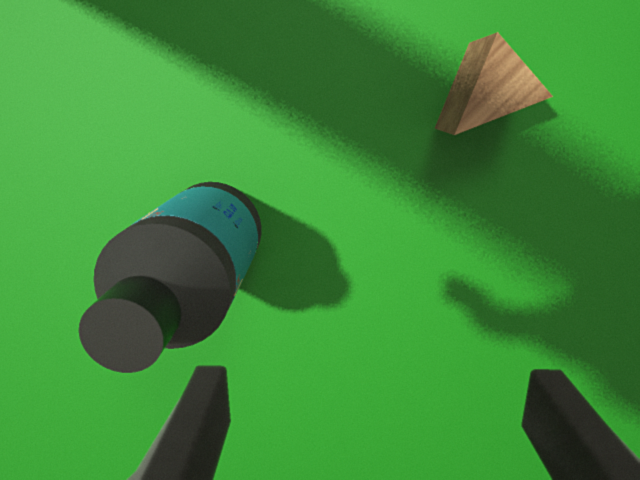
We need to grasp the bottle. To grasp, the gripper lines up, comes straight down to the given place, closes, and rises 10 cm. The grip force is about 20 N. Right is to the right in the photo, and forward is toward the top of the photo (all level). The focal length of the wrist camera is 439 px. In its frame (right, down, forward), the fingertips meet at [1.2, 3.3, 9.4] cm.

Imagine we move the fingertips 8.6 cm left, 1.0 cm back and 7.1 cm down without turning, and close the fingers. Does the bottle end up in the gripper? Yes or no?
Yes

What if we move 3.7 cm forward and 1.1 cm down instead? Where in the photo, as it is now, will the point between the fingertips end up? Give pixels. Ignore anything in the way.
[377, 217]

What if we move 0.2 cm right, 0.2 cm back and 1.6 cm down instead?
[377, 361]

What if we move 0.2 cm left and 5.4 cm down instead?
[353, 289]

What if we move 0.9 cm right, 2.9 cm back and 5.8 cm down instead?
[381, 358]

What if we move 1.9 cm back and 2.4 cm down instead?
[364, 395]

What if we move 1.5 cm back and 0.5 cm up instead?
[375, 471]

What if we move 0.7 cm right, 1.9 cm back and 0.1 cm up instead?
[405, 467]
